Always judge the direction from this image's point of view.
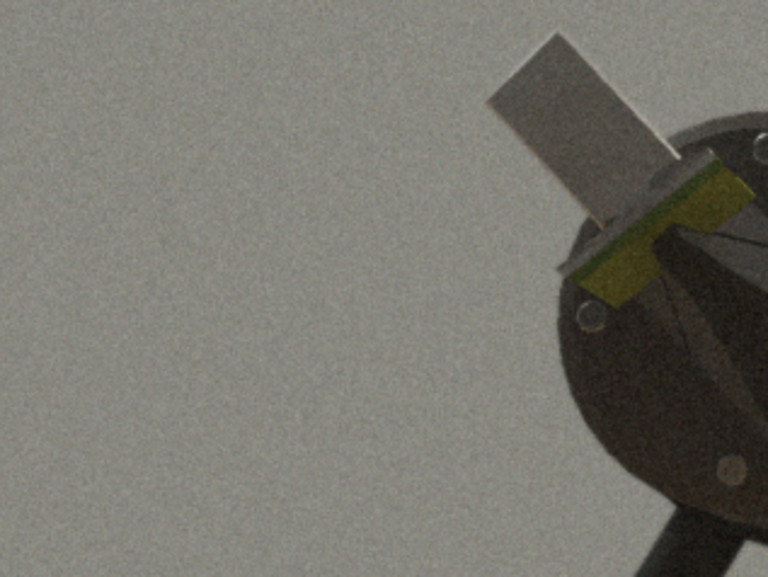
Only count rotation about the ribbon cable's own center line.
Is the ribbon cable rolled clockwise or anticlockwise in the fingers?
clockwise
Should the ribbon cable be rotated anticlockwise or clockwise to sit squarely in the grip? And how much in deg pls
6° anticlockwise
